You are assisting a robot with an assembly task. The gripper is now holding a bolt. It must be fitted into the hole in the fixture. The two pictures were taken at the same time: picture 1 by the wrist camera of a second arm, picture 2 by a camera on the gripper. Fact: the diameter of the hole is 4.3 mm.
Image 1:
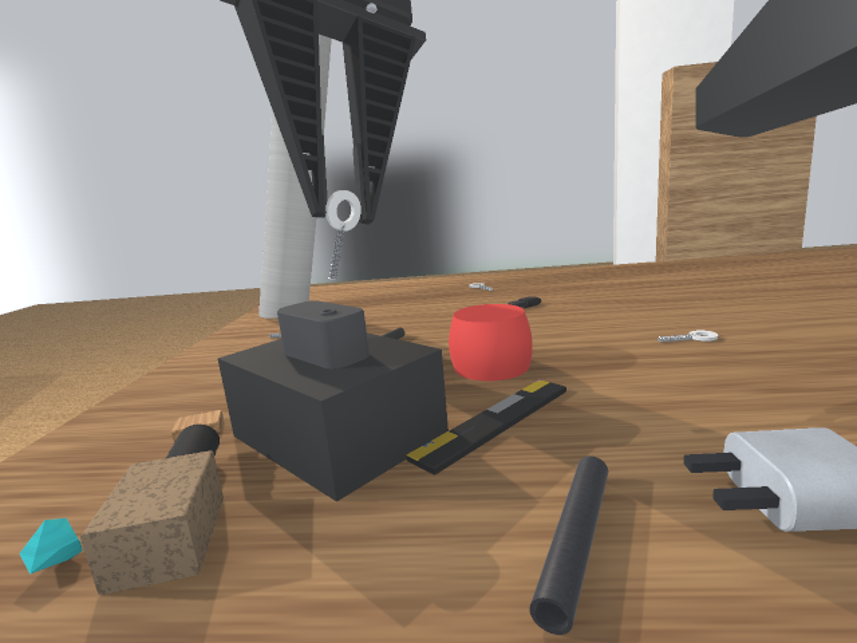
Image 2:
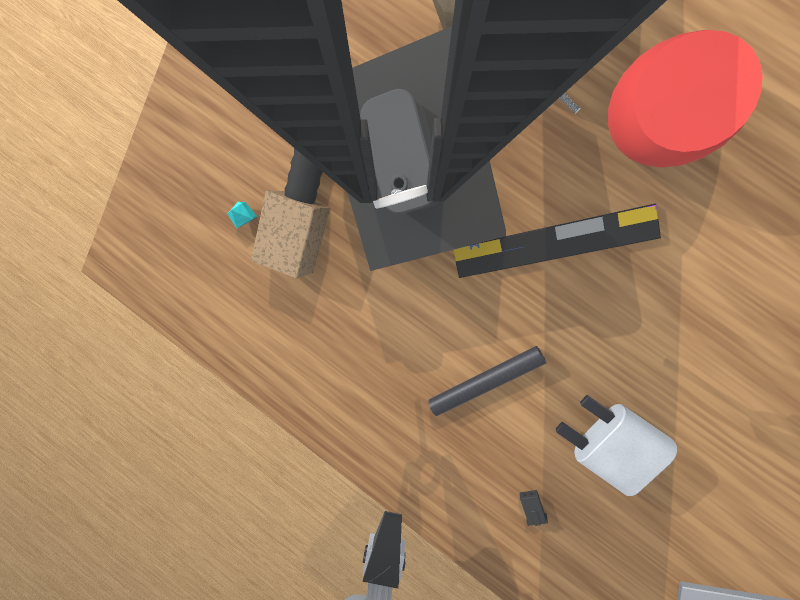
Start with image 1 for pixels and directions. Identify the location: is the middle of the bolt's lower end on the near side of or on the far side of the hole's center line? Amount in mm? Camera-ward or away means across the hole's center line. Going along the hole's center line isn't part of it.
near side, 3.8 mm

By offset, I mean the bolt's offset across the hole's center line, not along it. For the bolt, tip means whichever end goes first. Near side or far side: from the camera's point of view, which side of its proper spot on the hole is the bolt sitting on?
Near side

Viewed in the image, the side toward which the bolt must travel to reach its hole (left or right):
Left

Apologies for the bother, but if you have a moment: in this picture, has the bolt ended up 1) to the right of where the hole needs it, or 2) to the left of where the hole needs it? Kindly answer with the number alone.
1

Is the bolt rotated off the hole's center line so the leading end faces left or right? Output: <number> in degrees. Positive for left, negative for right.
17

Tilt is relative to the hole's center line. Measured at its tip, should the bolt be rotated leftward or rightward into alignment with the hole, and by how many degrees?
Rightward, 17°

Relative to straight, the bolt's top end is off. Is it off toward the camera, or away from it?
away

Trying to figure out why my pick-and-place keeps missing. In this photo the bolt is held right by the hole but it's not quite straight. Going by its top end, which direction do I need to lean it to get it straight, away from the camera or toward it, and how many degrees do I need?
Toward the camera, 3°
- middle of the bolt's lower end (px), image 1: x=332, y=279
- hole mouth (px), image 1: x=328, y=310
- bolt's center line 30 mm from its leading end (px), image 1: x=343, y=212
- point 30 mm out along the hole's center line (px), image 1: x=319, y=246
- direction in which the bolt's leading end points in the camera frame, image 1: [-0.19, 0.97, 0.15]
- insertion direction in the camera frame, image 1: [0.09, 0.96, 0.26]
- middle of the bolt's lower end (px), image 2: x=395, y=194
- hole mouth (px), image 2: x=398, y=183
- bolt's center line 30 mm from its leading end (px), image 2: x=400, y=196
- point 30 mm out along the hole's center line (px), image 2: x=378, y=179
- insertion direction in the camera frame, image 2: [0.24, -0.22, 0.95]
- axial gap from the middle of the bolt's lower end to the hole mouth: 14.9 mm
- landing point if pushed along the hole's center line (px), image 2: x=404, y=194
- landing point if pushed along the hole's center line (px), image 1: x=336, y=311
